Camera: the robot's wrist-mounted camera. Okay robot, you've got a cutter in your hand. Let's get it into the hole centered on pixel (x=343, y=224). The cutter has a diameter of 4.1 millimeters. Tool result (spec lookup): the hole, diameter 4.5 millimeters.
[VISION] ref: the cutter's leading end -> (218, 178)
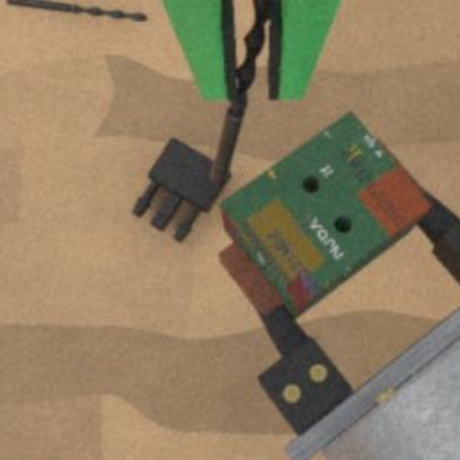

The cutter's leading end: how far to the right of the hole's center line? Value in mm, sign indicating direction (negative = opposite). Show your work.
Leading end at (218, 178), hole at (343, 224)
Gap along the axis ≈ 0.6 mm
Pushed straight in, it lands at (218, 179)
Its miss has a component of 128.6 px left
Scale that way ≈ 4.02 px/mm
Offset = 128.6 / 4.02 = 32.0 mm
=> -32.0
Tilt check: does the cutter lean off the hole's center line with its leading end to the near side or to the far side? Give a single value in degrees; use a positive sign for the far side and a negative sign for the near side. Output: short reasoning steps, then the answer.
Leading end at (218, 178)
50 mm back along its center line: (250, 52)
If it were straight, that would be at (205, 95)
The difference has a component of 50.9 px to the far side
At about 4.83 px/mm, that's 50.9 / 4.83 = 10.5 mm
Its tail end leans asin(10.5 / 50) = 12° that way, so its leading end points to the near side
=> -12
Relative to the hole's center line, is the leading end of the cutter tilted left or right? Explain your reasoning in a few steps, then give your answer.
Leading end at (218, 178)
50 mm back along its center line: (250, 52)
If it were straight, that would be at (205, 95)
The difference has a component of 38.4 px right
At about 5.29 px/mm, that's 38.4 / 5.29 = 7.3 mm
Its tail end leans asin(7.3 / 50) = 8° that way, so its leading end points left
=> Left
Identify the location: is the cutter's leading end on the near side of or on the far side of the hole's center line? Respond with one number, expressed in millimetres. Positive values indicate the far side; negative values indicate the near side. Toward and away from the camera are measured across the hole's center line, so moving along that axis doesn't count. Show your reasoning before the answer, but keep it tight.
Leading end at (218, 178), hole at (343, 224)
Gap along the axis ≈ 0.6 mm
Pushed straight in, it lands at (218, 179)
Its miss has a component of 31.5 px to the far side
Scale that way ≈ 3.86 px/mm
Offset = 31.5 / 3.86 = 8.2 mm
=> 8.2
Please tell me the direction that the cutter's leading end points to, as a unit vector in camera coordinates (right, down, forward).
[-0.19, 0.46, 0.87]
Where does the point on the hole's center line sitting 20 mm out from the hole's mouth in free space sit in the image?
(353, 201)
